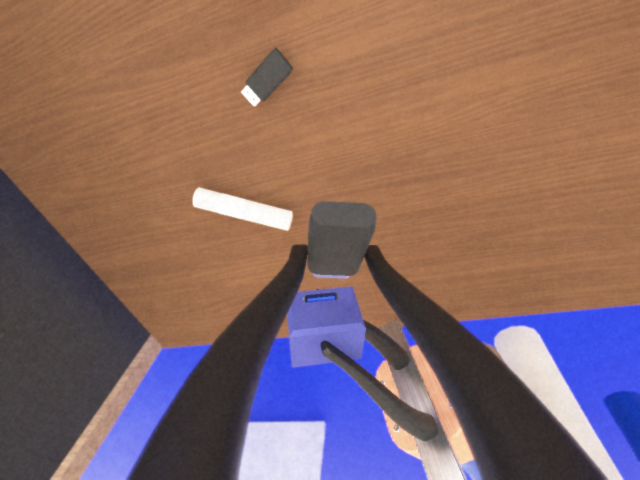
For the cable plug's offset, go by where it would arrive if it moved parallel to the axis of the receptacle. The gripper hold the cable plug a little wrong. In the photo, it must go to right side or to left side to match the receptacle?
Left side
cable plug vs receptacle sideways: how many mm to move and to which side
5 mm, left
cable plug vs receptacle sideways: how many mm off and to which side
5 mm, right
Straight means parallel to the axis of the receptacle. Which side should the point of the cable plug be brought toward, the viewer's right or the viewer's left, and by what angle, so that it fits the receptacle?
The viewer's right, 4°
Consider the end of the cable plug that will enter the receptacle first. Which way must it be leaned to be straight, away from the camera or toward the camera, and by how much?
Toward the camera, 24°
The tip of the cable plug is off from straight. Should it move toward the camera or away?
toward
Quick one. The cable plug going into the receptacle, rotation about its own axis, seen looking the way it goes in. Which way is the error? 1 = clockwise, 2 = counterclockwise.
1
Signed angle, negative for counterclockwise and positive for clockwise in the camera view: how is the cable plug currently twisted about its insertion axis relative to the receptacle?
9°
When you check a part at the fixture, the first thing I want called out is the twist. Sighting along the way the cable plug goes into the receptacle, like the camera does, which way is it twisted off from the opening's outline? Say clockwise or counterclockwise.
clockwise
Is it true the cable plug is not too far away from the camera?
Yes
